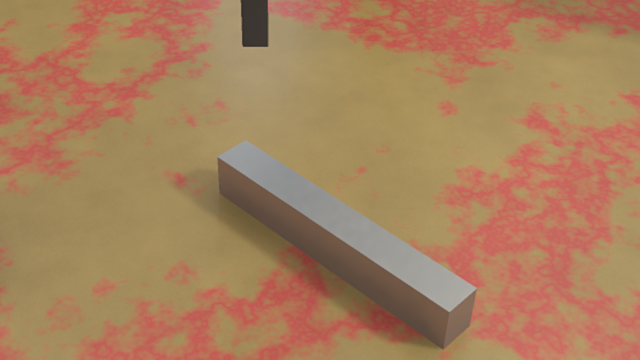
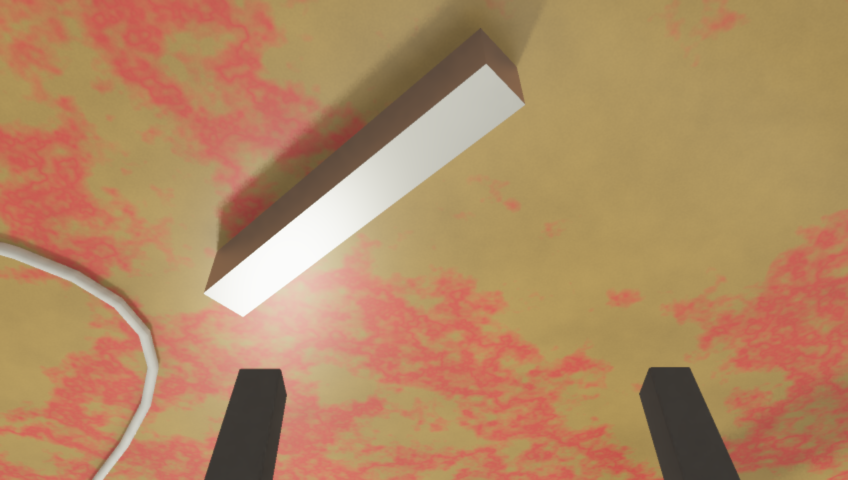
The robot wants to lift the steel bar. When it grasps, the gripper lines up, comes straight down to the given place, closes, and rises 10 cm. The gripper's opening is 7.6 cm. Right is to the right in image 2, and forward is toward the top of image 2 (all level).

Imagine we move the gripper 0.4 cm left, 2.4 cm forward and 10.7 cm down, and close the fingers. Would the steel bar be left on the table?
Yes

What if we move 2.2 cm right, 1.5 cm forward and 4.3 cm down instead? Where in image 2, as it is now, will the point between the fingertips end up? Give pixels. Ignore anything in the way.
(549, 200)

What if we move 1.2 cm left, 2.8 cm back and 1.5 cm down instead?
(410, 399)

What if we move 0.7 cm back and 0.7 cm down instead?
(461, 375)

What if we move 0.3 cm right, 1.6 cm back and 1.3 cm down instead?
(469, 376)

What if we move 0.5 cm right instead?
(488, 382)

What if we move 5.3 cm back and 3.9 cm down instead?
(450, 381)
